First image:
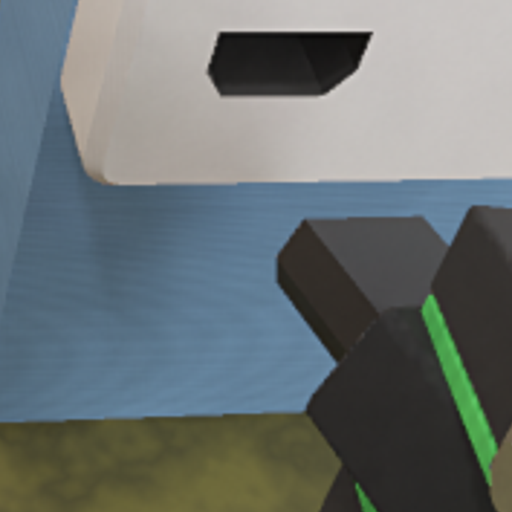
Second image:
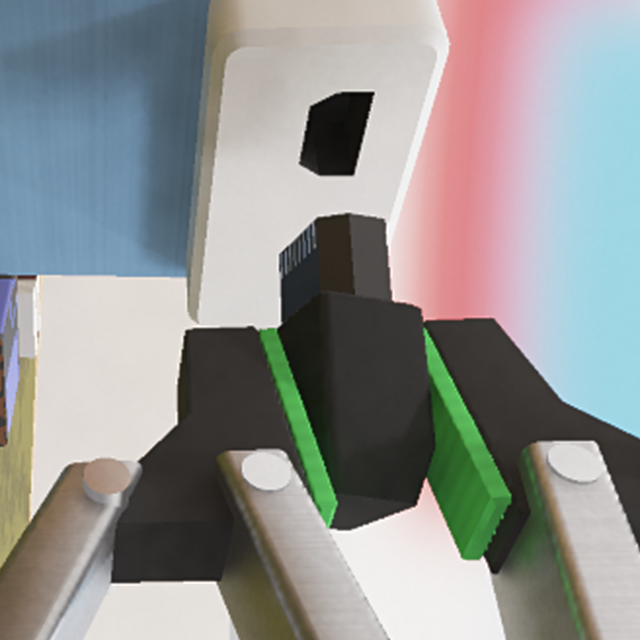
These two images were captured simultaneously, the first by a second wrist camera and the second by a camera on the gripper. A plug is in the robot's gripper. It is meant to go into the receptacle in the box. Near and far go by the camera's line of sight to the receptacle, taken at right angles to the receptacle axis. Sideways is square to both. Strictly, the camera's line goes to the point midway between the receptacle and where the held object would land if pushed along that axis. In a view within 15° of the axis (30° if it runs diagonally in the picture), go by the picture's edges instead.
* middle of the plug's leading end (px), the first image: (339, 247)
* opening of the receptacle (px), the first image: (284, 64)
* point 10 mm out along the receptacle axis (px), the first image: (316, 140)
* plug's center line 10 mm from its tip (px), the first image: (408, 333)
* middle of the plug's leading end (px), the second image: (325, 239)
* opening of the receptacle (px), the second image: (333, 135)
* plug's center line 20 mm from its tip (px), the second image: (334, 392)
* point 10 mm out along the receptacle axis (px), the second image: (342, 185)
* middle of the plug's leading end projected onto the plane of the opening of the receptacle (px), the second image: (309, 136)
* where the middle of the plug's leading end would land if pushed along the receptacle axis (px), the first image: (275, 90)
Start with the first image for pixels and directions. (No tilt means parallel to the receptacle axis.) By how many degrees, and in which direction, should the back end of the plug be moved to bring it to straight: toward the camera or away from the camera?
9.2°, toward the camera
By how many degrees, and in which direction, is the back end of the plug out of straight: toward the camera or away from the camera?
9.2°, away from the camera
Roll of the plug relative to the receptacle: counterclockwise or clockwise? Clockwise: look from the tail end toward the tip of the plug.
clockwise
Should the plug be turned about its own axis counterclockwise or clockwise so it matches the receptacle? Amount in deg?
16.8 degrees counterclockwise
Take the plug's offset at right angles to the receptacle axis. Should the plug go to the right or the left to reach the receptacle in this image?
The right
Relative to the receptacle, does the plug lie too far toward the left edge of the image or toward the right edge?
It lies too far toward the left edge.
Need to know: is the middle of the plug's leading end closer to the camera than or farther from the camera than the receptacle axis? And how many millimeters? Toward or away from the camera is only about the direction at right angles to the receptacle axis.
2.7 mm farther
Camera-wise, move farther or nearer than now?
Nearer
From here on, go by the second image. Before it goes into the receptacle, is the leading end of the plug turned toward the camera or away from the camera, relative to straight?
toward
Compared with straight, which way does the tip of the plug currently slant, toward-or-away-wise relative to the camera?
Toward the camera
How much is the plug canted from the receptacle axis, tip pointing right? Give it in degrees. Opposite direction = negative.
+4.6
